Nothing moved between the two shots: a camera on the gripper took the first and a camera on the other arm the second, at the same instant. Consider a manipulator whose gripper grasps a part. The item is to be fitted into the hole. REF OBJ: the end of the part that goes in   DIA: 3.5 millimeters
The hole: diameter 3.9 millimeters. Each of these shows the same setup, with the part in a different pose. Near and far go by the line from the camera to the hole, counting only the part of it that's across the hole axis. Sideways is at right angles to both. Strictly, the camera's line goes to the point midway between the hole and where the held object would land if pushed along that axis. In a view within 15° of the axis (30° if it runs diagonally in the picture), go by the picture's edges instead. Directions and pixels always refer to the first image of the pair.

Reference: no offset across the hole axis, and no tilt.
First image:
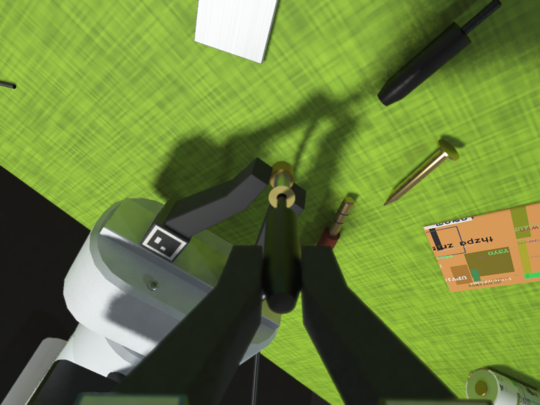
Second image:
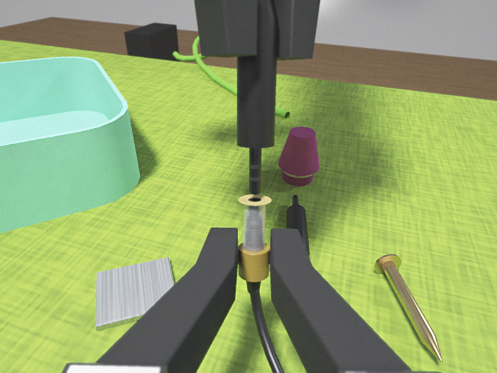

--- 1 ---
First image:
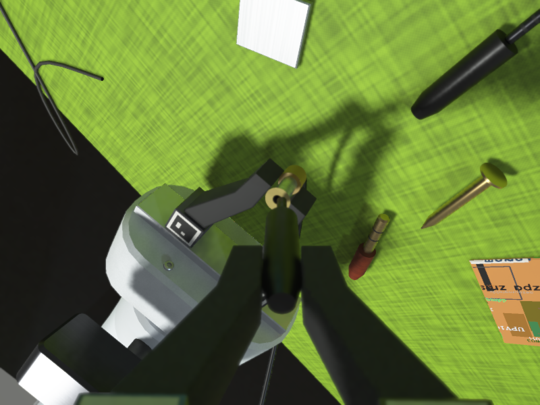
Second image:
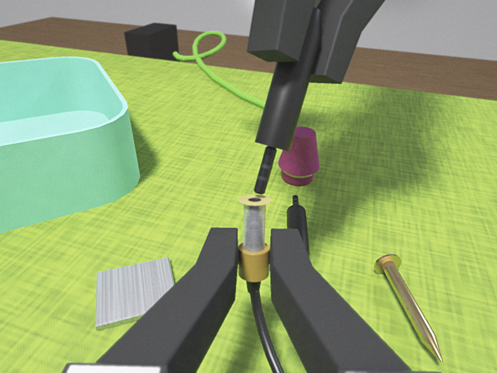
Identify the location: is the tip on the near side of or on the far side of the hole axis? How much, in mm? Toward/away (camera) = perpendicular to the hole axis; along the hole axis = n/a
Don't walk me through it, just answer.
1.7 mm to the near side
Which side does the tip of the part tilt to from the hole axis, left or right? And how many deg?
15.6° left
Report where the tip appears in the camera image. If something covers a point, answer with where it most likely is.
(281, 200)

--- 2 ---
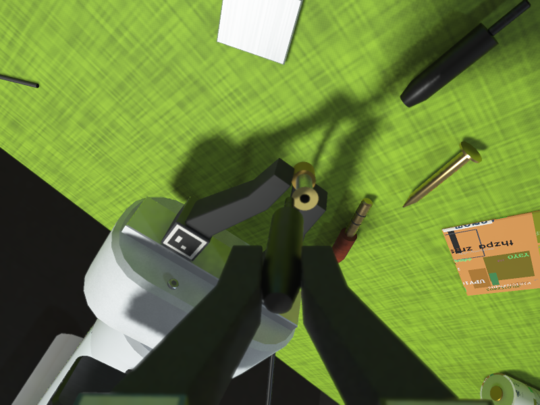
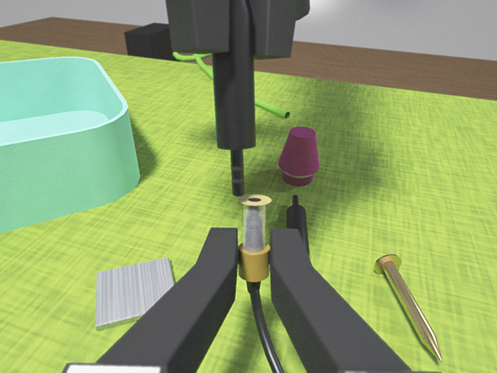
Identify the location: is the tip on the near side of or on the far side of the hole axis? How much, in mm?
0.6 mm to the near side
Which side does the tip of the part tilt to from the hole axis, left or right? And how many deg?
2.7° right
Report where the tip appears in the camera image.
(289, 200)

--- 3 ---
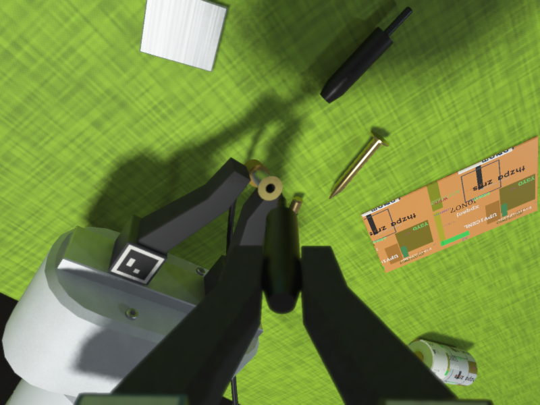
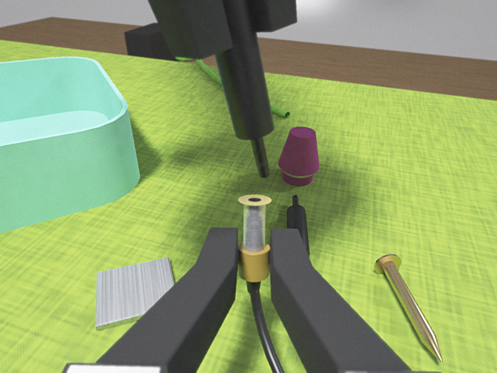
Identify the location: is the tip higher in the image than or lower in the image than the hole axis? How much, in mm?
2.2 mm lower
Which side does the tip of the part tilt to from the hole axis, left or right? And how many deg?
19.8° right
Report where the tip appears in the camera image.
(281, 200)
